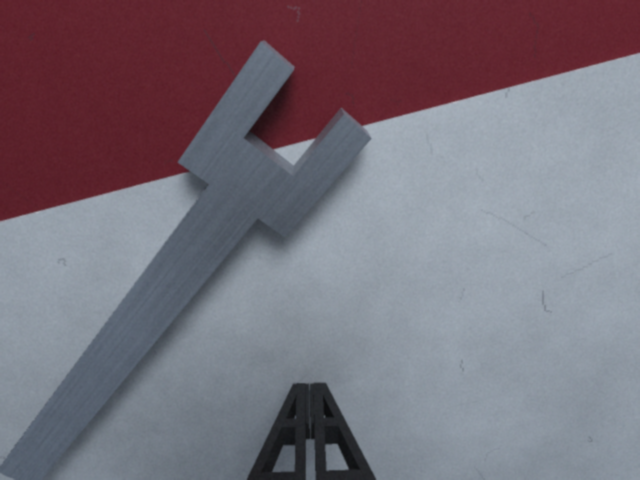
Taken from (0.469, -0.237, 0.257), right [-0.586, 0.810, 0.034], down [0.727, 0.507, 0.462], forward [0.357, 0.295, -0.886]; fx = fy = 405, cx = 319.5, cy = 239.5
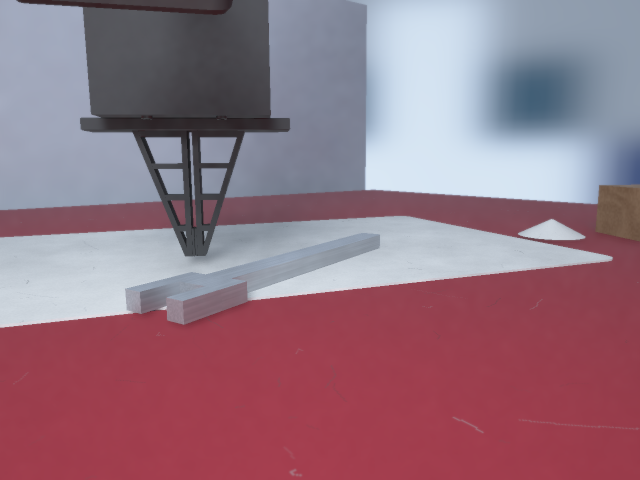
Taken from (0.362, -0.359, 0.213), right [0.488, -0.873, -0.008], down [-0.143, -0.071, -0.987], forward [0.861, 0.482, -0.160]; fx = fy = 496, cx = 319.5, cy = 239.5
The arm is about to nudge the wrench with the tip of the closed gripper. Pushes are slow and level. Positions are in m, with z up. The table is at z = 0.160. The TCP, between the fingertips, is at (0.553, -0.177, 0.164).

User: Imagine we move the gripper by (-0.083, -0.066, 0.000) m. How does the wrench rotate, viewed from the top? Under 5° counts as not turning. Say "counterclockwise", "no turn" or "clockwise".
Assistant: counterclockwise

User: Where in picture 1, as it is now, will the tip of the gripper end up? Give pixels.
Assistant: (279, 11)

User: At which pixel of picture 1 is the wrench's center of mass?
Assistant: (148, 307)

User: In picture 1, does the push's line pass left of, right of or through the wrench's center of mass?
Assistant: Right of it
